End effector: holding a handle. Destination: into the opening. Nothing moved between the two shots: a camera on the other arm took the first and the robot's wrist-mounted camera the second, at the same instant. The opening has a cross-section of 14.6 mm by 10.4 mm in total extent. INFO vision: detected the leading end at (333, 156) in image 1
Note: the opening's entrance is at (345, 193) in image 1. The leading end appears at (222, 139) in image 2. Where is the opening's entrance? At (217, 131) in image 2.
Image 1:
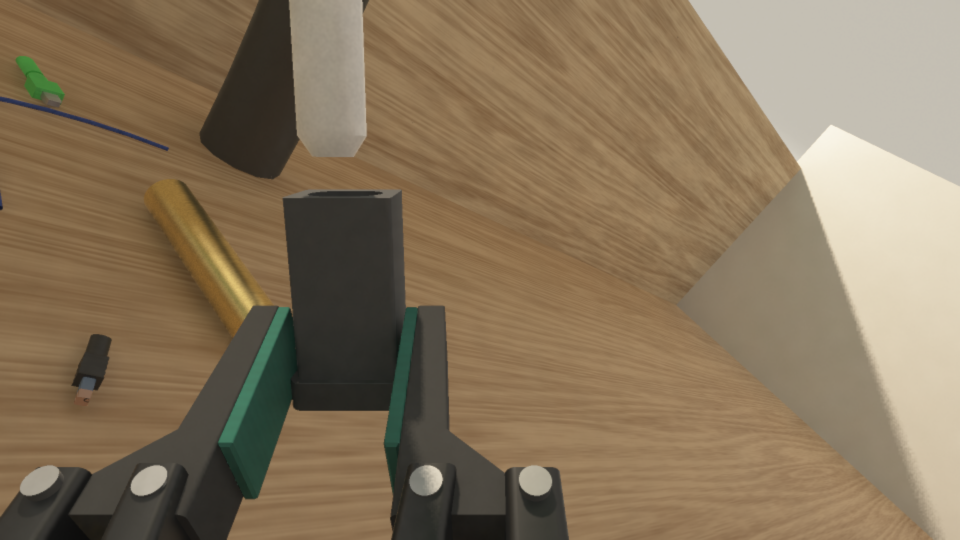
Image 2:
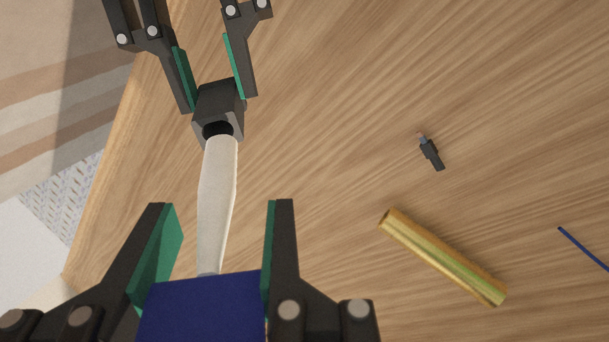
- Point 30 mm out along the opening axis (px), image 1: (336, 29)
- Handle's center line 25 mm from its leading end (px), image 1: (326, 19)
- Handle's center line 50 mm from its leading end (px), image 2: (213, 219)
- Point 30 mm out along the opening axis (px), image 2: (212, 168)
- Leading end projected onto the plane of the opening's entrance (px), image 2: (223, 132)
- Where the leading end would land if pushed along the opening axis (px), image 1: (335, 193)
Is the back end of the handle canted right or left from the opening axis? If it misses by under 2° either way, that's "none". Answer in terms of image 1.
none
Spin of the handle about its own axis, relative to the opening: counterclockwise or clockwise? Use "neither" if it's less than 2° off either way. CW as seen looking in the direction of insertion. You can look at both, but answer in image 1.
Clockwise
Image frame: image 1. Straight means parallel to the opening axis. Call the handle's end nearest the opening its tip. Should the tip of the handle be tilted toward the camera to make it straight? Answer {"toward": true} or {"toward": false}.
{"toward": false}
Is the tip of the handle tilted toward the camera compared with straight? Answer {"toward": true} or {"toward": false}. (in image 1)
{"toward": true}
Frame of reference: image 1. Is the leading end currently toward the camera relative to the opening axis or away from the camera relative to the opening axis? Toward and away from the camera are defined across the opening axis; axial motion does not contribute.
Away
